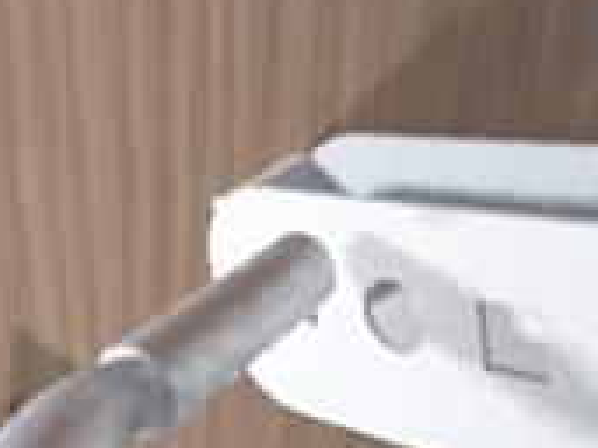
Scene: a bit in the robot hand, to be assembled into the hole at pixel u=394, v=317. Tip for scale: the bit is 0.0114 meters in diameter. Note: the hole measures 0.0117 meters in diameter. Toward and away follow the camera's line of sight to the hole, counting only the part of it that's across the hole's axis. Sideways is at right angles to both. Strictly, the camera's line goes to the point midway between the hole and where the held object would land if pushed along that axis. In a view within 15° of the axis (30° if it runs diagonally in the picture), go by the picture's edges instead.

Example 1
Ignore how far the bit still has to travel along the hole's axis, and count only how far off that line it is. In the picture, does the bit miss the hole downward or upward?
It misses upward in the picture.

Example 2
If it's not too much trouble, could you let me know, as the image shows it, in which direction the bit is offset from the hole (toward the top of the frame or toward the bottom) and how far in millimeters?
Toward the top of the frame, 13 mm

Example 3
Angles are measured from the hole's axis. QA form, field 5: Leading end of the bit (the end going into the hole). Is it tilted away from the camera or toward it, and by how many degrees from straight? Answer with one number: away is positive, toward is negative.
14°
